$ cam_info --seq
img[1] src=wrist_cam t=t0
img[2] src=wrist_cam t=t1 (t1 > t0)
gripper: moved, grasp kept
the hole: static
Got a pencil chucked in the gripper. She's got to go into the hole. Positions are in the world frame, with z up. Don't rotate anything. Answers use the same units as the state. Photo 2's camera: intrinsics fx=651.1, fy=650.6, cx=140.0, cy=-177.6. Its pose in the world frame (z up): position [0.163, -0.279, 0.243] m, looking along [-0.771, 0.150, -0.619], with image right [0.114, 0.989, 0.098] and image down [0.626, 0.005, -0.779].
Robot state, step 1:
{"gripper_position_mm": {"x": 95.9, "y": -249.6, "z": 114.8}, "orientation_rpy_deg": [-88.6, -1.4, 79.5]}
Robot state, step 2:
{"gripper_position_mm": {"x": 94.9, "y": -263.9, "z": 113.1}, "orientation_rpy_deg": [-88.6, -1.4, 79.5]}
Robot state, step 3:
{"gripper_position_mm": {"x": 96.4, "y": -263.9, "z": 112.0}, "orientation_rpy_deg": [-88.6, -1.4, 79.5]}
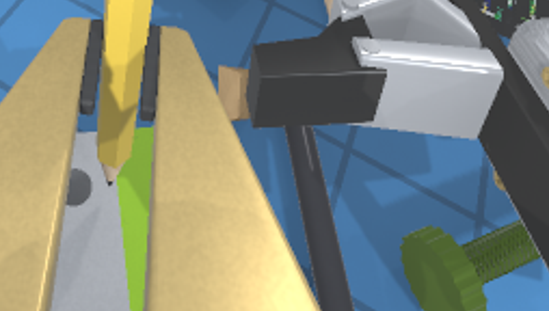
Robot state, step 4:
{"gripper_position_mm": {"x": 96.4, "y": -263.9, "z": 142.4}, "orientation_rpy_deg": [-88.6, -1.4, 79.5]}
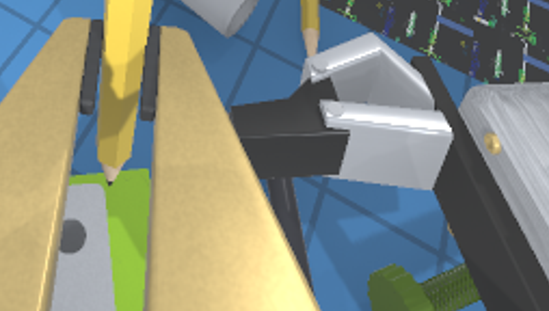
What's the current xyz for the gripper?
{"x": 96.4, "y": -263.9, "z": 142.4}

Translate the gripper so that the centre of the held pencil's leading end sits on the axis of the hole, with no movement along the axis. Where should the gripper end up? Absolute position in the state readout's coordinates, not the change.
{"x": 94.3, "y": -271.9, "z": 142.4}

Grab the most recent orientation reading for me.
[-88.6, -1.4, 79.5]

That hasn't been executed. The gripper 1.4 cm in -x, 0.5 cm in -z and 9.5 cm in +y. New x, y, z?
{"x": 82.4, "y": -168.9, "z": 137.4}
